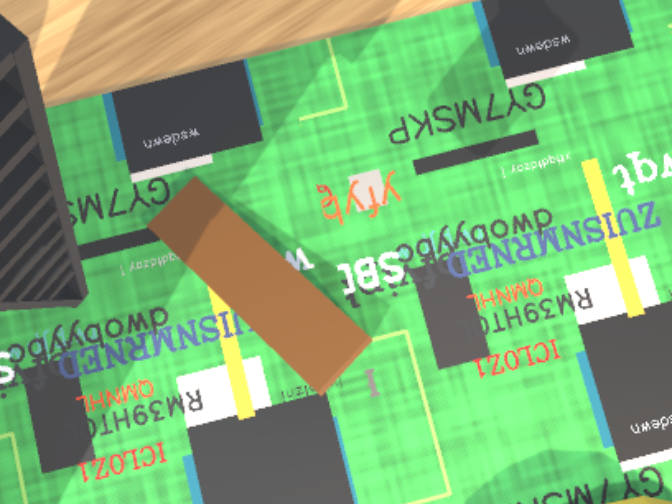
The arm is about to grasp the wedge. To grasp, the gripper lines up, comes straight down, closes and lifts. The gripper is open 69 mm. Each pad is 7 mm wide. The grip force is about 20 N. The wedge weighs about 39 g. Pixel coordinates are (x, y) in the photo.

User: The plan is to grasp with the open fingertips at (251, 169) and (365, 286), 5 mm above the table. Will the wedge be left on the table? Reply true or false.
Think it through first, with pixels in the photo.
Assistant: Way in: clear.
Between the pads: nothing. They close 11 mm to the side of it.
Answer: true
